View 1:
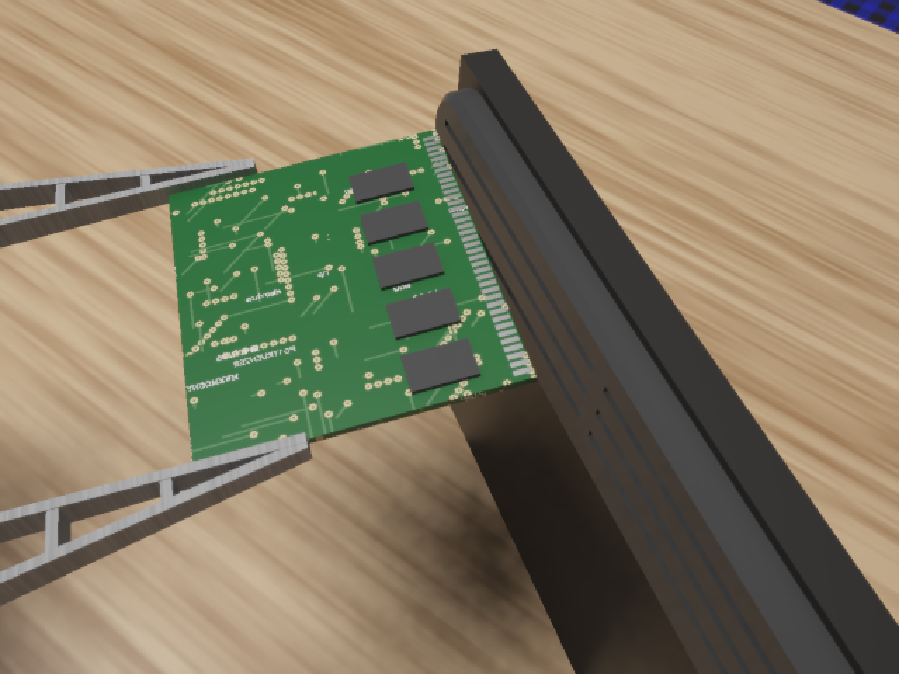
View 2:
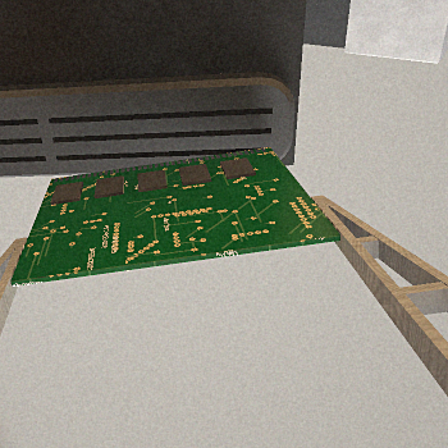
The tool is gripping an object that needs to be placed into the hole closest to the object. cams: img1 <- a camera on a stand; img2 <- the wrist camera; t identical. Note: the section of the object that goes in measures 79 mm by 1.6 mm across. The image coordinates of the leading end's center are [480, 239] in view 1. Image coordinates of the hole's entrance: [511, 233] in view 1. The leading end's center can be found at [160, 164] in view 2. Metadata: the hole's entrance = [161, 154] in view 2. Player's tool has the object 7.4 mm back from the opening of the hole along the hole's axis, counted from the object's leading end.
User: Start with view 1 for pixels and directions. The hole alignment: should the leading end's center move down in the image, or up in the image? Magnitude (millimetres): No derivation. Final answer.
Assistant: down, 0.3 mm

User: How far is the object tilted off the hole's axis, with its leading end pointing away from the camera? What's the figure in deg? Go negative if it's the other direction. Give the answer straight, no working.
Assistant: -12

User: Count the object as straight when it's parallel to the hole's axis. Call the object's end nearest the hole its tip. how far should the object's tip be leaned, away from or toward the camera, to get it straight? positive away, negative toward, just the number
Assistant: +12°

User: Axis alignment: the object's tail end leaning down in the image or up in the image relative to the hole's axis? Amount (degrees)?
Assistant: down, 1°

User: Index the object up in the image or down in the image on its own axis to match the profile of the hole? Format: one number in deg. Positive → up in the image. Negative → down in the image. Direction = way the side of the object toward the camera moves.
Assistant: -4
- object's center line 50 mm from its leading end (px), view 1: [254, 298]
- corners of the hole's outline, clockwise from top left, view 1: [447, 121], [592, 364], [590, 371], [446, 128]
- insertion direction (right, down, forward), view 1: [0.93, -0.25, 0.28]
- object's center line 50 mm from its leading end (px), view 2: [169, 230]
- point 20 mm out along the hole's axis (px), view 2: [158, 183]
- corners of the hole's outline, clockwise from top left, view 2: [59, 155], [267, 147], [267, 152], [60, 160]
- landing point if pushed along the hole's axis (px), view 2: [161, 154]
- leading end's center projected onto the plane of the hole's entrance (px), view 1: [511, 232]

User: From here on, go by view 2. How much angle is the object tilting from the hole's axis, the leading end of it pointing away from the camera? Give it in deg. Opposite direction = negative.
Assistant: 10

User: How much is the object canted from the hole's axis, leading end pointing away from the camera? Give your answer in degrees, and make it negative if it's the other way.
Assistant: 10
